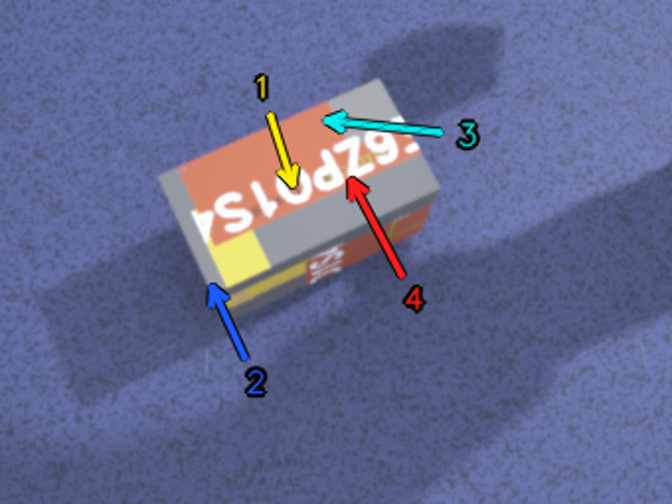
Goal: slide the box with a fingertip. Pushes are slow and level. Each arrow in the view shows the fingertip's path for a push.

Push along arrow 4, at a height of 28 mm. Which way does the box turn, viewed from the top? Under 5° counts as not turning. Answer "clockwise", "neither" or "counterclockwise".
counterclockwise
